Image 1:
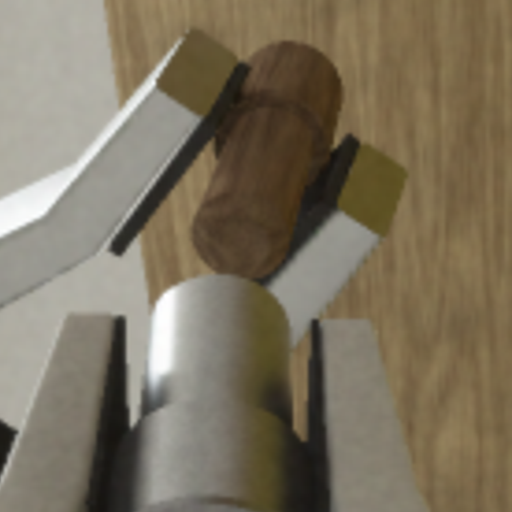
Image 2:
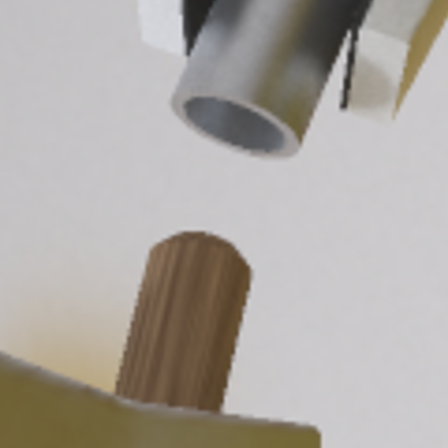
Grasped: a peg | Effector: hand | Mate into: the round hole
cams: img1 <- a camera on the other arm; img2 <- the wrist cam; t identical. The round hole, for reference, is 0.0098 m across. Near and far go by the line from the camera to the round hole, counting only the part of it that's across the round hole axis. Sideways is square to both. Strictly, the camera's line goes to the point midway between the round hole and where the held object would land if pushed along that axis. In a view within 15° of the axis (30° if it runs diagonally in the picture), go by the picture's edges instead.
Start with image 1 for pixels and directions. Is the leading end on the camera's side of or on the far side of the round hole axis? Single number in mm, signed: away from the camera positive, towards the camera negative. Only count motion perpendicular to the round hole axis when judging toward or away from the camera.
-2.9

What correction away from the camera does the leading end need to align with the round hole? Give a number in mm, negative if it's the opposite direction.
2.9

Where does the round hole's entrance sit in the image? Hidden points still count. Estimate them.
(220, 333)

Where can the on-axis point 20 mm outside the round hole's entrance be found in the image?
(226, 217)

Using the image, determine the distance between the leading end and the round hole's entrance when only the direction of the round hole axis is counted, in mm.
10.3 mm

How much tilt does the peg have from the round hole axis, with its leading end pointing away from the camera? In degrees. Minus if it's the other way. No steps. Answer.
-5.0

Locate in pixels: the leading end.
(237, 244)

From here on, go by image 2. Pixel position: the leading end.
(205, 246)

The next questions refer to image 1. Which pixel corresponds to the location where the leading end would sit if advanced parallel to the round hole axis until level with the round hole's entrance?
(235, 306)

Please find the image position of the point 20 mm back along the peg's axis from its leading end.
(265, 161)

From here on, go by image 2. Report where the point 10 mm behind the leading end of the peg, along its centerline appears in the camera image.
(179, 353)

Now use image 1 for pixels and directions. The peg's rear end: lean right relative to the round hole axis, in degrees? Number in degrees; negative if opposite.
7.8

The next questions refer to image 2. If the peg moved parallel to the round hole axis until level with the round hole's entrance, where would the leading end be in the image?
(248, 142)

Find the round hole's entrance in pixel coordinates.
(234, 125)
